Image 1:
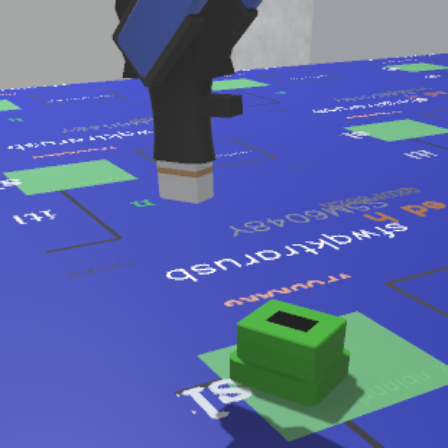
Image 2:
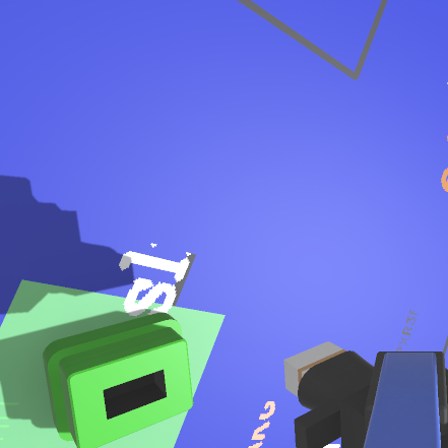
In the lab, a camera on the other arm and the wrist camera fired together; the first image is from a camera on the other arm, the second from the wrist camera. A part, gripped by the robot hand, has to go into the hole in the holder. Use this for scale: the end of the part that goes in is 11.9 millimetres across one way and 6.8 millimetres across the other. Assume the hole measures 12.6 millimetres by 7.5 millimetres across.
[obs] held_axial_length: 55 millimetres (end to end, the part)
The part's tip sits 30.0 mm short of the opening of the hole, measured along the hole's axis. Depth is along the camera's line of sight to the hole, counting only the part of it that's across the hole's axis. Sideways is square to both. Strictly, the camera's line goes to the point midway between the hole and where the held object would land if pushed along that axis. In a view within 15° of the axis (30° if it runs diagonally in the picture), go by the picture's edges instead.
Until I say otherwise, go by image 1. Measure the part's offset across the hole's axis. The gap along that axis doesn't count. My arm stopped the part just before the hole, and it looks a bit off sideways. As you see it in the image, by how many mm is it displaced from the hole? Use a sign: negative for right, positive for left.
+27.9 mm

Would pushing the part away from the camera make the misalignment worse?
Yes

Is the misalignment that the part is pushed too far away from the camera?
Yes

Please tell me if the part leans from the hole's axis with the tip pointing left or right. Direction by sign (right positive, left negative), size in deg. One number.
1.5

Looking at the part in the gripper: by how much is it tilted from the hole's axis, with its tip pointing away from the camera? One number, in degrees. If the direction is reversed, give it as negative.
-1.6

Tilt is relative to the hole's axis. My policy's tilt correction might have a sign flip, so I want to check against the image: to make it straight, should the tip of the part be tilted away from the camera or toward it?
The tip should be tilted away from the camera.
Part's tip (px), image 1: [186, 197]
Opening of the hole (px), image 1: [292, 321]
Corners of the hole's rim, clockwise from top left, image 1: [265, 320], [278, 310], [319, 321], [306, 332]
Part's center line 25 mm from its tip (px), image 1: [179, 83]
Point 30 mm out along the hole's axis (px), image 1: [299, 207]
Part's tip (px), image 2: [306, 363]
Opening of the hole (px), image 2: [136, 393]
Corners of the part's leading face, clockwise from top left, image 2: [283, 359], [326, 341], [327, 366], [285, 386]
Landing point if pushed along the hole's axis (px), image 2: [247, 323]
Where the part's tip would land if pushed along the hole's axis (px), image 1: [191, 308]

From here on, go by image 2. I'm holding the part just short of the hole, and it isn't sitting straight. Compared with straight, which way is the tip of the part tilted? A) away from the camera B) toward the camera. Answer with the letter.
B
